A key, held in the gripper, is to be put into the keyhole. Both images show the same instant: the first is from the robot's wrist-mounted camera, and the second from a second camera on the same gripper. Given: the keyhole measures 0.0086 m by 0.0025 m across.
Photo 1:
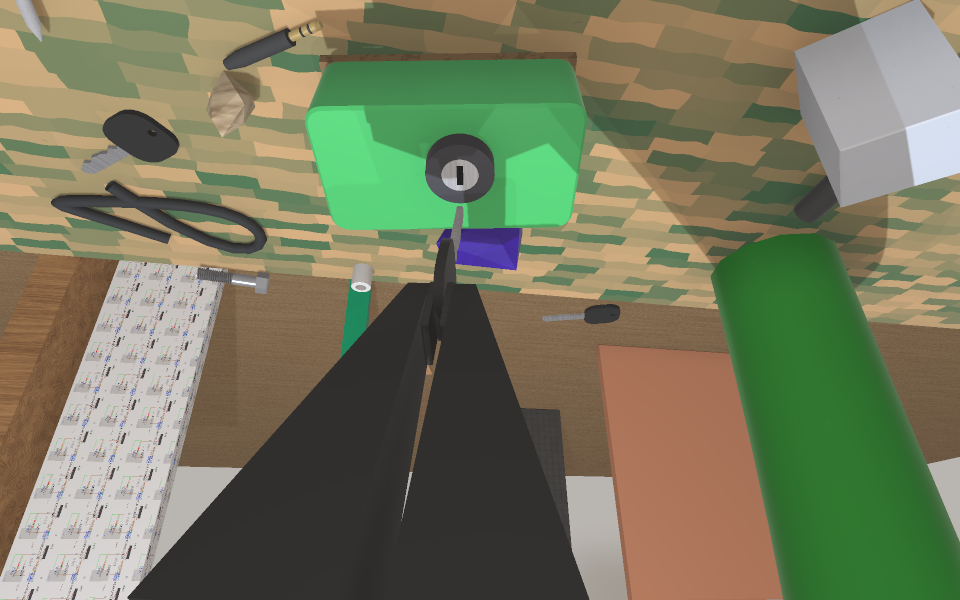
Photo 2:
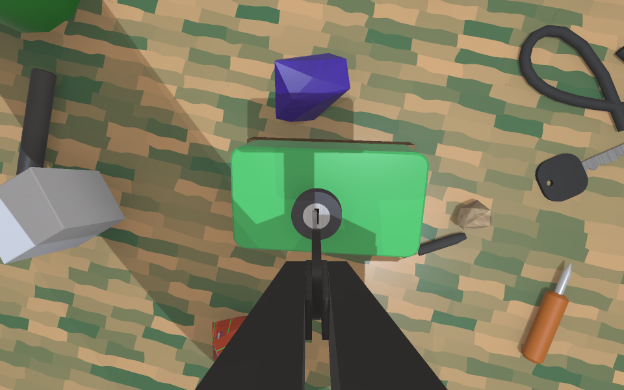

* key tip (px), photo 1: (460, 211)
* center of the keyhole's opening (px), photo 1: (460, 175)
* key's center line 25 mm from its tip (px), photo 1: (453, 249)
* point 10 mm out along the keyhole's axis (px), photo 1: (459, 191)
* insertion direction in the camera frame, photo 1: [-0.01, -0.75, 0.66]
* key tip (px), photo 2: (314, 212)
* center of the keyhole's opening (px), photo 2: (316, 216)
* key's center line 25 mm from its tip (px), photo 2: (315, 240)
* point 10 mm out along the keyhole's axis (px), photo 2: (315, 222)
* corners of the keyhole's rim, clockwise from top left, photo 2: (314, 208), (319, 208), (318, 224), (313, 224)
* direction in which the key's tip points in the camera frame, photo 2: [0.00, -0.40, 0.92]
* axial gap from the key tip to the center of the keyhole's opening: 13 mm
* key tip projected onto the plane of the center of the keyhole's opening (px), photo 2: (316, 204)
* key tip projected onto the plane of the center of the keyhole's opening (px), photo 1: (461, 189)
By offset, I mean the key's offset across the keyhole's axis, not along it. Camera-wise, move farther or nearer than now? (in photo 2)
Farther
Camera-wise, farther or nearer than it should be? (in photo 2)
Nearer
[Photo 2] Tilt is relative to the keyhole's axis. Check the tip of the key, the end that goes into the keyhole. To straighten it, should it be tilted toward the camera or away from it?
Away from it
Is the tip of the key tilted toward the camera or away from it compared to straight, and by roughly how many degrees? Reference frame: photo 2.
Toward the camera, 8°
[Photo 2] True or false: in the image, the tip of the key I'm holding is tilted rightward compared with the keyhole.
False
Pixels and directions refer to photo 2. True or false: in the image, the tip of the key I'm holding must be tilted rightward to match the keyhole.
True
